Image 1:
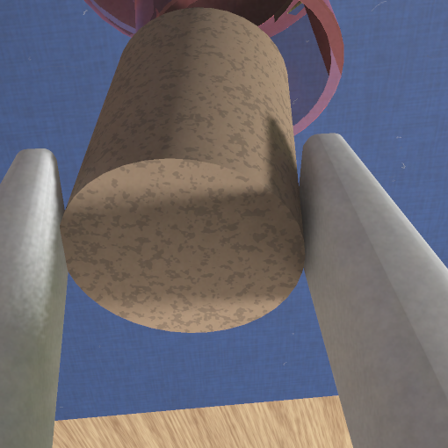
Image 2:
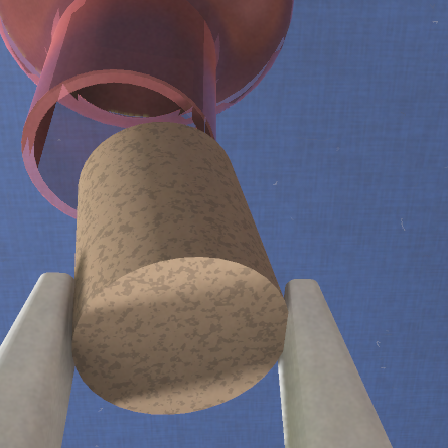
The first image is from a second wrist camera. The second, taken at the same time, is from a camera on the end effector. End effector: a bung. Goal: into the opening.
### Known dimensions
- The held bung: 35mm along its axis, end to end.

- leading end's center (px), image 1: (201,87)
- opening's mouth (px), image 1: (240,72)
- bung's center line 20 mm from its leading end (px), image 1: (190,173)
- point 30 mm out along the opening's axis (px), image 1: (266,198)
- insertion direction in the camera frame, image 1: [-0.05, -0.72, 0.70]
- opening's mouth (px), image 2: (120,155)
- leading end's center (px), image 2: (157,187)
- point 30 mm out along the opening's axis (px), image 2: (102,274)
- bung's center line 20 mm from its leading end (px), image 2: (171,266)
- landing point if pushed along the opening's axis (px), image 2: (159,166)
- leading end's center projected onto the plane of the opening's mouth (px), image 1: (198,64)
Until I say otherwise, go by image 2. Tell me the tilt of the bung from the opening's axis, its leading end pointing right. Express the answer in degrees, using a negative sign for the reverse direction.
-8
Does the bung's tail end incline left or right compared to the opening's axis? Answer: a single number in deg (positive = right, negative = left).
+8
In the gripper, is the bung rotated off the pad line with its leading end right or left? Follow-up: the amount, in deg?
8 deg left
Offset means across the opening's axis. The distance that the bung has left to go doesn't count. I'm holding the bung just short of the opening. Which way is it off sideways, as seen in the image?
Right.
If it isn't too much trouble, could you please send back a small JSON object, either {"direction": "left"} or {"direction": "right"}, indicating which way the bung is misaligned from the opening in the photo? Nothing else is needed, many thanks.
{"direction": "right"}
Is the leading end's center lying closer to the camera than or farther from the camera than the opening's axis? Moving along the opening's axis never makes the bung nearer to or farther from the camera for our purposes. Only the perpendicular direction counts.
farther
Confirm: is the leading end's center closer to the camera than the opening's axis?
no
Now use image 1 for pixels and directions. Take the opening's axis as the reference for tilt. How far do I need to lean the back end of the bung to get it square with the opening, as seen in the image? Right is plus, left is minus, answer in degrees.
8°
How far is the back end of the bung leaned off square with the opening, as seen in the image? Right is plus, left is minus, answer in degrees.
-8°
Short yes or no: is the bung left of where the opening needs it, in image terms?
Yes
